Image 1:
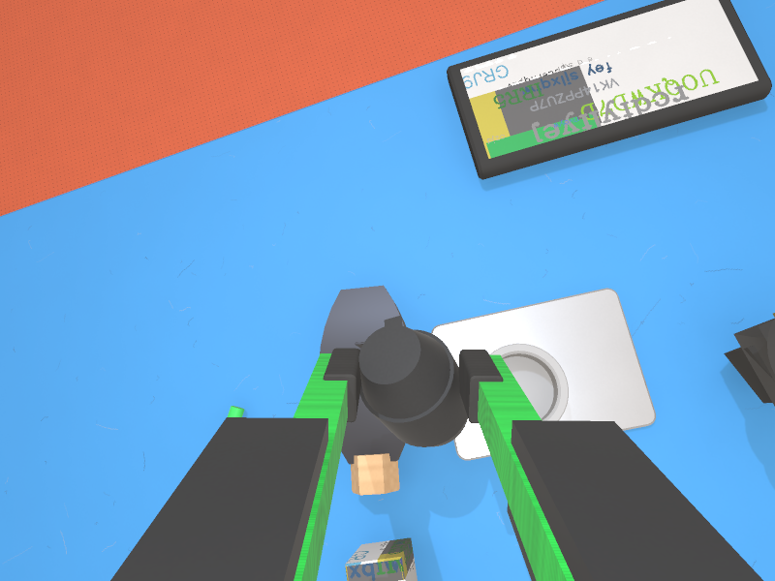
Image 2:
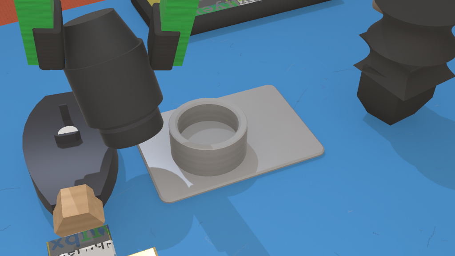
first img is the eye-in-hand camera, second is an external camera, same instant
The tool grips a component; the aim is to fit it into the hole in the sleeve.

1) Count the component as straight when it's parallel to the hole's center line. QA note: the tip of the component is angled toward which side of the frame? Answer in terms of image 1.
Right
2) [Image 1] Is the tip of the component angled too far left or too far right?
Too far right
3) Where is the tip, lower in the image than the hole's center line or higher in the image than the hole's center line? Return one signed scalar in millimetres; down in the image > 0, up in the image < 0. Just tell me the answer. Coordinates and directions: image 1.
8.4
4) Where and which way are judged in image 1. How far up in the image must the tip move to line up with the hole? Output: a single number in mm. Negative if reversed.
8.4
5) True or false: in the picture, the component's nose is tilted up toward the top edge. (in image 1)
False
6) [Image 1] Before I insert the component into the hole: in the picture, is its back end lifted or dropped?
Lifted
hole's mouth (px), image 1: (521, 389)
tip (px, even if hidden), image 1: (435, 413)
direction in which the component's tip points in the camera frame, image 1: [0.34, 0.54, 0.77]
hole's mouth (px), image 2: (208, 121)
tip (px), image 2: (134, 133)
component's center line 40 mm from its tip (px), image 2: (95, 35)
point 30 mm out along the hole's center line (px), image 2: (206, 61)
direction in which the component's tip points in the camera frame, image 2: [0.28, 0.88, 0.39]
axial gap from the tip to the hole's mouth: 6.4 mm
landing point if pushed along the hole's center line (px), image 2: (136, 146)
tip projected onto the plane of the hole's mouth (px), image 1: (436, 413)
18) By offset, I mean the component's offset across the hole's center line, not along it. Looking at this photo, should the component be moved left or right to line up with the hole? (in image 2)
It should be moved right.
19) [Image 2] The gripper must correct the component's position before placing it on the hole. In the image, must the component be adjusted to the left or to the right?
To the right
